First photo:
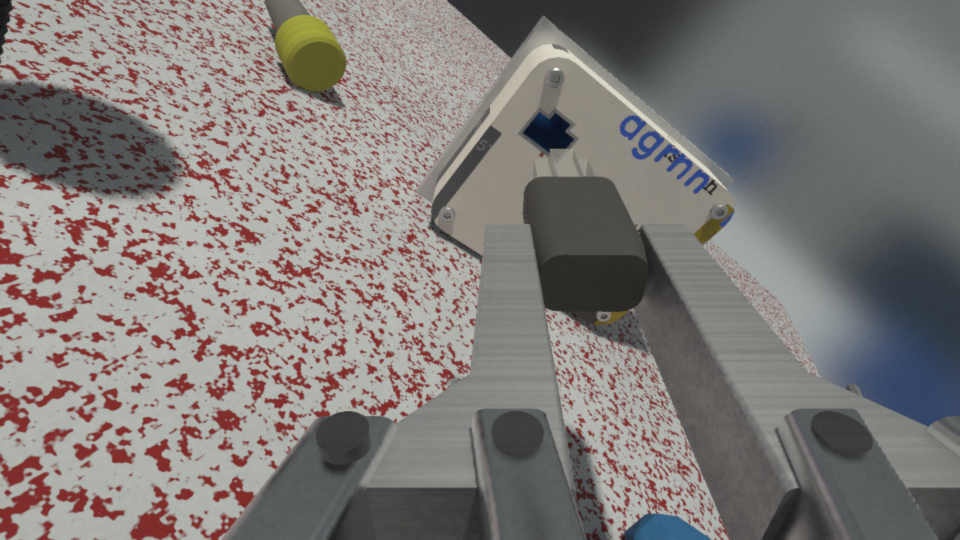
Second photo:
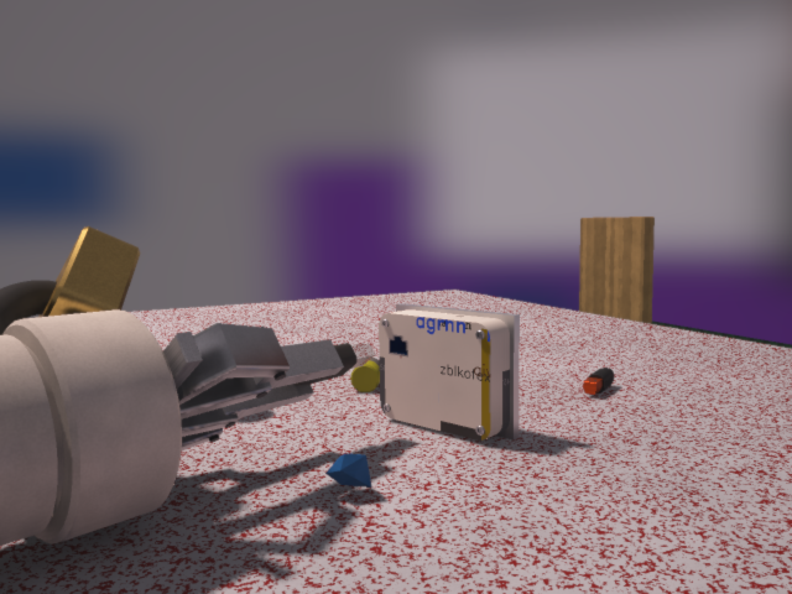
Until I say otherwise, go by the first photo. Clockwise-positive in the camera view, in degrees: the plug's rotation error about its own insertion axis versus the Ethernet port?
-36°
